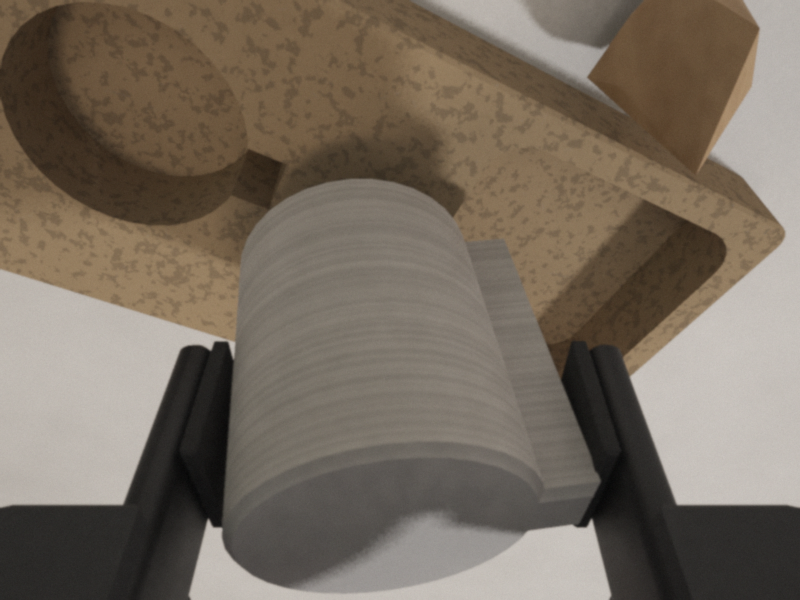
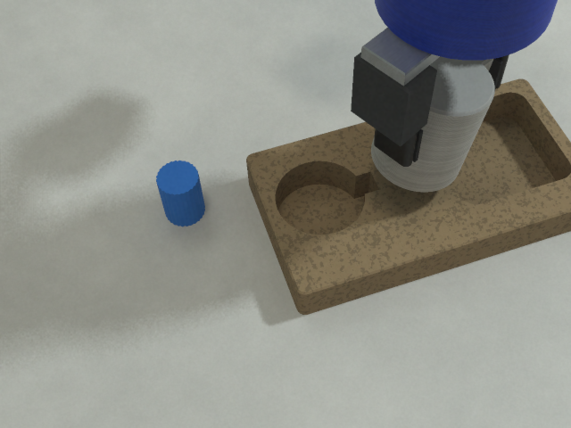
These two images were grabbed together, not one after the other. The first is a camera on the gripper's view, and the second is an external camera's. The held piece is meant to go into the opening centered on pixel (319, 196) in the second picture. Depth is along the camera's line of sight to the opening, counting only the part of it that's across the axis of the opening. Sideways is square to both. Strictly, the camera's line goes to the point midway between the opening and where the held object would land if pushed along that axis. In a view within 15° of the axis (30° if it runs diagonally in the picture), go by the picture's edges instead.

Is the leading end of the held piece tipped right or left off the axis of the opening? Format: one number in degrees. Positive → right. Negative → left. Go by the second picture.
-8
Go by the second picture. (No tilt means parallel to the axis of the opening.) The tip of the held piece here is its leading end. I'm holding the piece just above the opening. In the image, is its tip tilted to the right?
No
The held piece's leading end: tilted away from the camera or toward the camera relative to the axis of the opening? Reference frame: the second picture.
toward
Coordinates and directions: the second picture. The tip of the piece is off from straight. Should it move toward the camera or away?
away
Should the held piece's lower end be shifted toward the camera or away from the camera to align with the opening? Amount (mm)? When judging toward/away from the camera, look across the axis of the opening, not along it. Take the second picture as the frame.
toward, 18.0 mm
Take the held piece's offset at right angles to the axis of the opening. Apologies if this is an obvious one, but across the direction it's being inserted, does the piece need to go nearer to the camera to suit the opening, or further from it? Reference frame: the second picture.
nearer
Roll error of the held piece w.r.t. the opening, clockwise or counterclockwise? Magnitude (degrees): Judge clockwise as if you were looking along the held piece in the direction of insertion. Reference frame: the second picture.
counterclockwise, 26°
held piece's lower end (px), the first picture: (355, 269)
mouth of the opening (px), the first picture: (128, 128)
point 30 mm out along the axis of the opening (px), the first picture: (55, 228)
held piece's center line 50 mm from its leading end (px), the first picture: (389, 535)
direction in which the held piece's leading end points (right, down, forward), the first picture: [-0.14, -0.71, 0.69]
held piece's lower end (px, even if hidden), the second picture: (414, 158)
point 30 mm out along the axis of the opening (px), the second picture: (320, 156)
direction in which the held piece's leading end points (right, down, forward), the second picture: [-0.12, 0.59, 0.80]
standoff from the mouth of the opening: 12.1 mm
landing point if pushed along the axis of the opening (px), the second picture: (412, 174)
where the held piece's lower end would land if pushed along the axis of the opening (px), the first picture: (358, 230)
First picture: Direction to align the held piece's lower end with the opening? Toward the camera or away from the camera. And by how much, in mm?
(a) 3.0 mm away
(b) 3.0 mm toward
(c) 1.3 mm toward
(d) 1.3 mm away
b
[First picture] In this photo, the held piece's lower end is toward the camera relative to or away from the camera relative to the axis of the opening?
away
